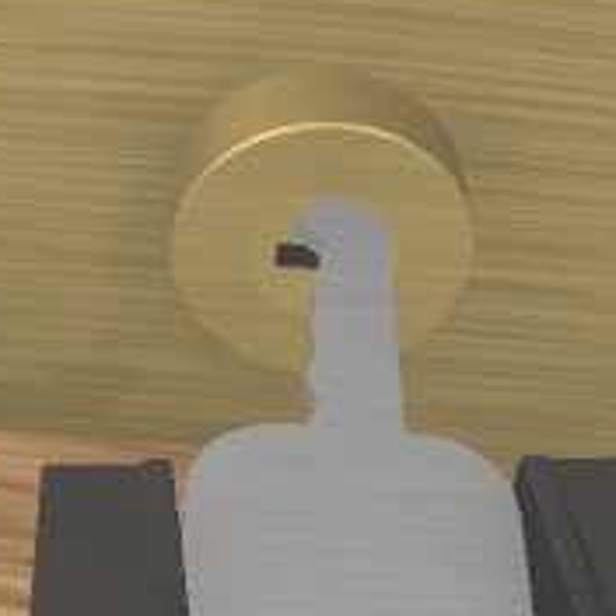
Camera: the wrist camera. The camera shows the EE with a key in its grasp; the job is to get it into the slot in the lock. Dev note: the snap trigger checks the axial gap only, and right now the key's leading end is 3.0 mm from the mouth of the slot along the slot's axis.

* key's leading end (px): [334, 208]
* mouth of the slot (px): [323, 258]
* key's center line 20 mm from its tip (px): [344, 364]
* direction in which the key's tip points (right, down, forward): [0.12, -0.69, 0.71]
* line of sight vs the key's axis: 39.1°
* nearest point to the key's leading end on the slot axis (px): [324, 276]
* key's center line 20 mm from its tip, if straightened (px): [347, 348]
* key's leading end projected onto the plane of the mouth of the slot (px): [332, 189]
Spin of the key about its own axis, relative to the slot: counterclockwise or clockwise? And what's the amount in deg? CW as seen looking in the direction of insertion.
0.0°
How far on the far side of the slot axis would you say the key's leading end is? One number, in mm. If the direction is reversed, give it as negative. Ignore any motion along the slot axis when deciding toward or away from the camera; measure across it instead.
-7.7
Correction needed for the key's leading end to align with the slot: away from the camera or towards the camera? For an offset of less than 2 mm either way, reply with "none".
away
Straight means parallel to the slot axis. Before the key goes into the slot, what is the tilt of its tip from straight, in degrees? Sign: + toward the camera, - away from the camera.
+4.8°
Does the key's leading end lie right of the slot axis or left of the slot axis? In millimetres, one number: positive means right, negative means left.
1.5
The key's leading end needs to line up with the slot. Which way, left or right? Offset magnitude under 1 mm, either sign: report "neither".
left
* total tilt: 4.8°
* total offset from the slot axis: 7.8 mm
